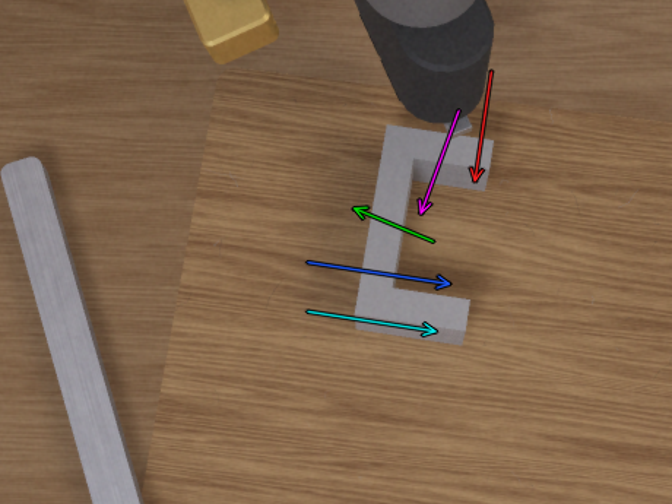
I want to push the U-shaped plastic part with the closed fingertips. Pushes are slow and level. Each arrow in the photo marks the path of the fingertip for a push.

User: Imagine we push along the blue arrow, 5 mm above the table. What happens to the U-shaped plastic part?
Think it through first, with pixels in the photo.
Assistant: The push goes from (307, 262) to (449, 283).
In the photo, it goes mostly right.
The center of mass is at (410, 233). Projected to the push's height, it's at (409, 240).
The push's line passes below the center of mass.
Pushing right, below the center of mass, turns it counterclockwise.
Answer: It slides, and turns counterclockwise by about 40° (seen from above).
